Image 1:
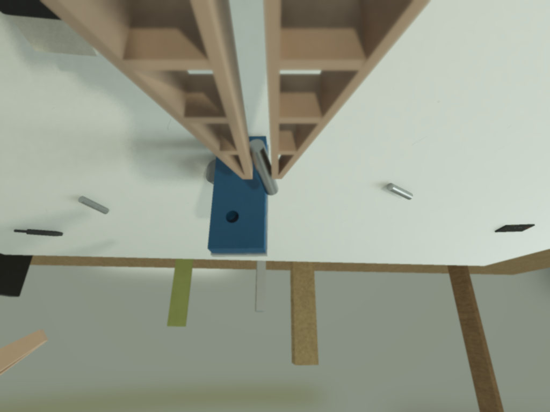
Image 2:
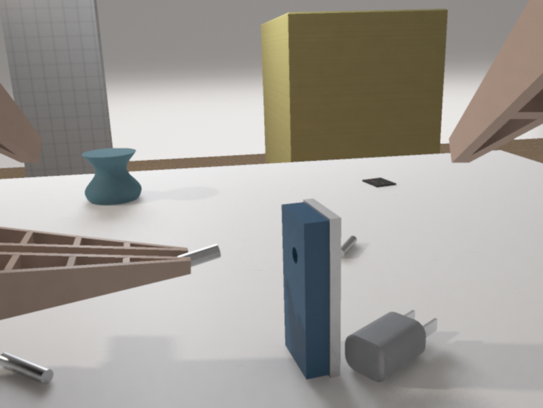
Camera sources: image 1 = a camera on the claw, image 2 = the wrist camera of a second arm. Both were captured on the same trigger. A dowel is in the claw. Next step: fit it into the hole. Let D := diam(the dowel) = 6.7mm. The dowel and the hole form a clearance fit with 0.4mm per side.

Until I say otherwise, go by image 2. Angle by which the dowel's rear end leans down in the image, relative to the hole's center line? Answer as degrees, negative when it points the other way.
10
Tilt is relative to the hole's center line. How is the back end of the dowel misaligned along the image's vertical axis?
Tilted down
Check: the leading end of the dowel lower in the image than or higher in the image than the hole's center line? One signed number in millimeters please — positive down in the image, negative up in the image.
-6.6
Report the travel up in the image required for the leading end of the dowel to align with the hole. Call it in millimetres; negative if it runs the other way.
-6.6
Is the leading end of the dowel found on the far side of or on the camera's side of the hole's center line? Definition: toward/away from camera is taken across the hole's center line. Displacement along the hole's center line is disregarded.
Far side
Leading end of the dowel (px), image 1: (271, 189)
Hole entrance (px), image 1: (232, 216)
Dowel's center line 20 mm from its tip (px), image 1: (262, 163)
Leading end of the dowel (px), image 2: (218, 250)
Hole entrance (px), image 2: (294, 255)
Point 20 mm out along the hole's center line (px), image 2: (250, 261)
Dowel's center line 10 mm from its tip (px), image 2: (198, 257)
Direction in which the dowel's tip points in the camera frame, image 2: [0.90, -0.27, 0.35]
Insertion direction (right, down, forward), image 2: [0.96, -0.11, 0.26]
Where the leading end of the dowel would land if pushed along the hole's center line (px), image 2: (278, 242)
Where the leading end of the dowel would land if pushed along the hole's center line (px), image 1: (274, 212)
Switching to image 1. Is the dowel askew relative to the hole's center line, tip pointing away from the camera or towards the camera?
Towards
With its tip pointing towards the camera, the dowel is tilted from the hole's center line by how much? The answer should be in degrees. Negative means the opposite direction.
10
